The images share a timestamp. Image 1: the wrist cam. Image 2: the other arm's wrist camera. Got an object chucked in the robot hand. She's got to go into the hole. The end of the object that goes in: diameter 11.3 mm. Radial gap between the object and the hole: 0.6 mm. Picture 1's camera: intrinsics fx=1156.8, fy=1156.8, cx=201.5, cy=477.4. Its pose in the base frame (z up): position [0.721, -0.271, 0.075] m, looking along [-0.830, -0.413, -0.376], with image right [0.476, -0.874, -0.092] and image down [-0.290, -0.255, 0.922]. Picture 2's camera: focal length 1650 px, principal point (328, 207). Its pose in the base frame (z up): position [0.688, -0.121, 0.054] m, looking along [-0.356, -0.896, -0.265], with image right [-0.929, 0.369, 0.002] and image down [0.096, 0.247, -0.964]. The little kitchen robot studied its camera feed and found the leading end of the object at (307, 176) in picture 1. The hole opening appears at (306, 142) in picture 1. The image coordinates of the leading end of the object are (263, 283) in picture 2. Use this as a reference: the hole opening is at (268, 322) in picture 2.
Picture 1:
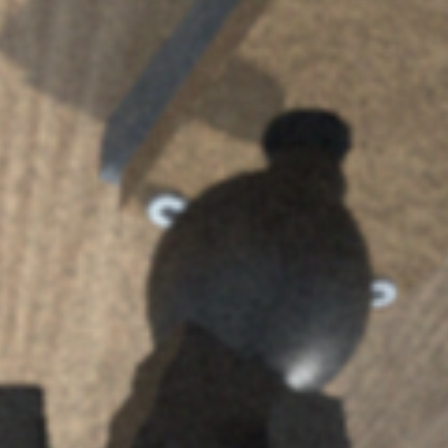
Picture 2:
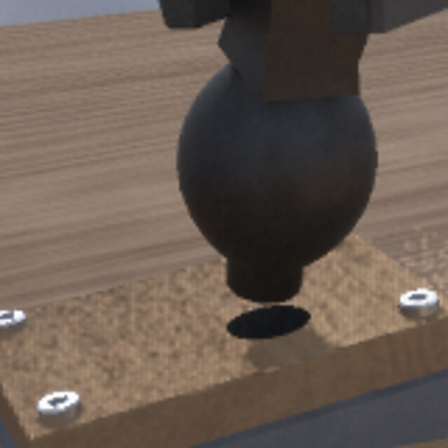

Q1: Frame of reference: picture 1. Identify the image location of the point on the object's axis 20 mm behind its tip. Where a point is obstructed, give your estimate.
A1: (260, 289)
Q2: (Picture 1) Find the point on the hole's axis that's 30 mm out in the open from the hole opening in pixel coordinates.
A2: (313, 321)
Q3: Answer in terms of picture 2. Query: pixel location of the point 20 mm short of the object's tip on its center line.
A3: (276, 163)
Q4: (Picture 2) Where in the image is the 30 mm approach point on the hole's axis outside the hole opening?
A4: (236, 126)
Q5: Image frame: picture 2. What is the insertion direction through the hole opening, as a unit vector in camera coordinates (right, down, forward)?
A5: [0.14, 0.94, 0.32]
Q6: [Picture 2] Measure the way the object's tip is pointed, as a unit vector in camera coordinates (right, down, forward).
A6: [-0.11, 0.86, 0.50]
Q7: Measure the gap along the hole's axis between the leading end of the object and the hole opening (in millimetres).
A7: 6.0
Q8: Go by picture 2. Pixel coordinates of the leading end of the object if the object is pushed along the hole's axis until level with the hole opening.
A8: (269, 321)
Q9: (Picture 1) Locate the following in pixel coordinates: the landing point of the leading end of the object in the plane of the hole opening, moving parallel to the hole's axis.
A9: (306, 143)
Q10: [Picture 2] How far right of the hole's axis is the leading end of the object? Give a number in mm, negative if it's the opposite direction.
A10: 0.1
